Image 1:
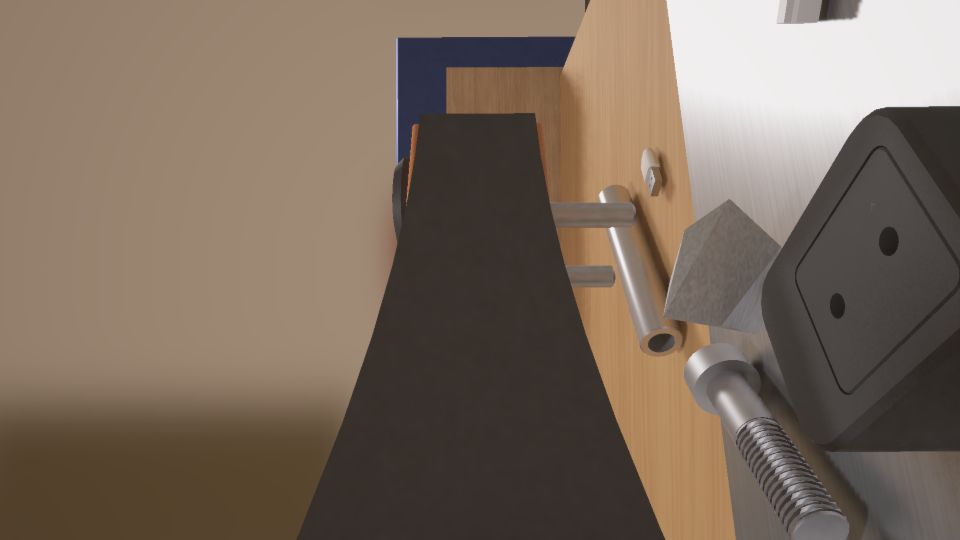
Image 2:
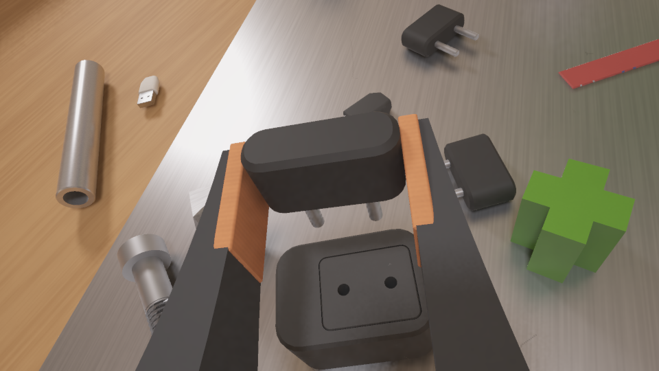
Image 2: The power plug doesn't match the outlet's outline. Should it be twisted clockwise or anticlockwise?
anticlockwise
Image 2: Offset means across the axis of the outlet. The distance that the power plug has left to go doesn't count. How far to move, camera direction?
6.1 mm toward the camera.
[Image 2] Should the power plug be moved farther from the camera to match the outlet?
No
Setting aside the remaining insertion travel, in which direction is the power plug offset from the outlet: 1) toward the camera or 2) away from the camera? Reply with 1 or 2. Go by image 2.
2
